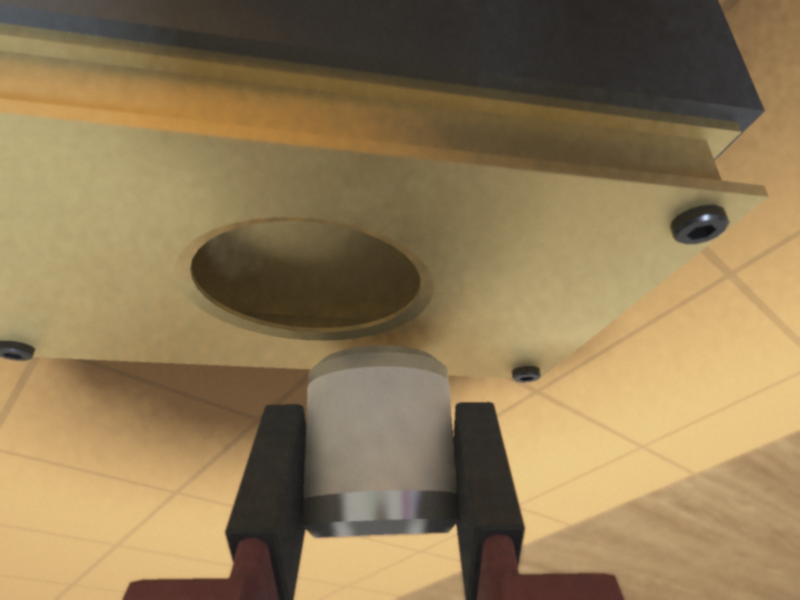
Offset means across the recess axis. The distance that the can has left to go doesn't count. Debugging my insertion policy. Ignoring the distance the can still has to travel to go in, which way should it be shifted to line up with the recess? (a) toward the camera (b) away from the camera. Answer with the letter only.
a
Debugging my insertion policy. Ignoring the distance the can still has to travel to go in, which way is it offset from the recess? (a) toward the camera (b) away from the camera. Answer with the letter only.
b
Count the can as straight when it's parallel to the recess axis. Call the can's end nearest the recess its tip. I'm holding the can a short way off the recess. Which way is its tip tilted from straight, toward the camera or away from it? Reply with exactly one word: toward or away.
toward
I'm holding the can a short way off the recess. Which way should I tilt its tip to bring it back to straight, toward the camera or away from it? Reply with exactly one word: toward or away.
away
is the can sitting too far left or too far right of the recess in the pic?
too far right
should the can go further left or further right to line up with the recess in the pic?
further left
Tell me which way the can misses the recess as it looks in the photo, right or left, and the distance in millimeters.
Right, 13 millimeters
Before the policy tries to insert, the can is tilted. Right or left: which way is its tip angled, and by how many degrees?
Left, 2 degrees
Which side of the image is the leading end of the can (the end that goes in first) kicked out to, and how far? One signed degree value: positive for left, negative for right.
2°
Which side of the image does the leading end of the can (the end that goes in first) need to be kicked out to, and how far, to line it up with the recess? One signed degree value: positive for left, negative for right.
-2°
